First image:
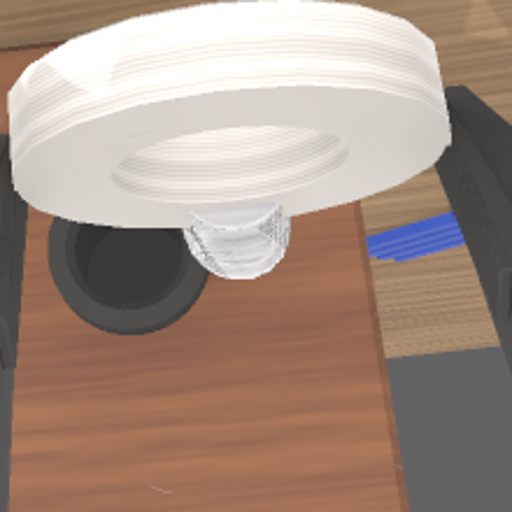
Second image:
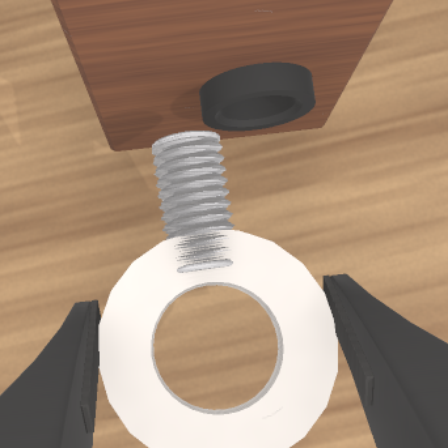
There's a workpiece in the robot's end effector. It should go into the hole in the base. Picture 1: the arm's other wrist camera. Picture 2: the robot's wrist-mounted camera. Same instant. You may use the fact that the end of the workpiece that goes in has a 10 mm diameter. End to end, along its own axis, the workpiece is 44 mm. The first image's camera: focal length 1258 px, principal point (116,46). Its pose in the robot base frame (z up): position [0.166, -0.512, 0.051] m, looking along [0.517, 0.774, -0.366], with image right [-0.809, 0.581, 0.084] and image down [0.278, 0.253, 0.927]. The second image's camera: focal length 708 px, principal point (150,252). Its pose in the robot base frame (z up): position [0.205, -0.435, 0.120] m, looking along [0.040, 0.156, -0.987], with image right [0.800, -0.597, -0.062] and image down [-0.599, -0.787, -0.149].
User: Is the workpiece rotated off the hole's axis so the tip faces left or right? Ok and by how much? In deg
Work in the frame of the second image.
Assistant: left, 2°
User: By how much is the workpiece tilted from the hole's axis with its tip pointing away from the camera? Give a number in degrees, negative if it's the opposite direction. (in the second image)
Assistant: -2
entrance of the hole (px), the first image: (128,246)
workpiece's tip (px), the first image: (237,229)
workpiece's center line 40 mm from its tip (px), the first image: (218,71)
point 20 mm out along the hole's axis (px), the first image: (110,194)
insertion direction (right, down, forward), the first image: [0.08, 0.36, 0.93]
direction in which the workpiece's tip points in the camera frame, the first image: [0.12, 0.39, 0.91]
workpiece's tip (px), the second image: (185,140)
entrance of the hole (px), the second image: (258,112)
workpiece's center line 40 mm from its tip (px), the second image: (228,431)
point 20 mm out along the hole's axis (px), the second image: (276,253)
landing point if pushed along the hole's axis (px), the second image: (183,120)
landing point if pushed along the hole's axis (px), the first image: (237,235)
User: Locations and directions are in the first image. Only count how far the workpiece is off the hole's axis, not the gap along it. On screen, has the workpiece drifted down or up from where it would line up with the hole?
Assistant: Up
